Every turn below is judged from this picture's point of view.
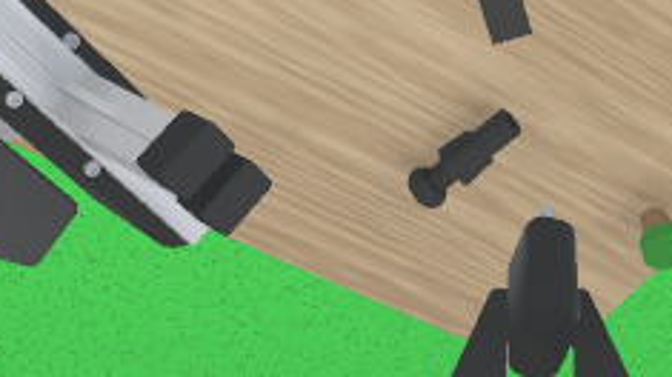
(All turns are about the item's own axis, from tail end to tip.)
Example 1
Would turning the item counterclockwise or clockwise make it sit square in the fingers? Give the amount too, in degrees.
19 degrees counterclockwise
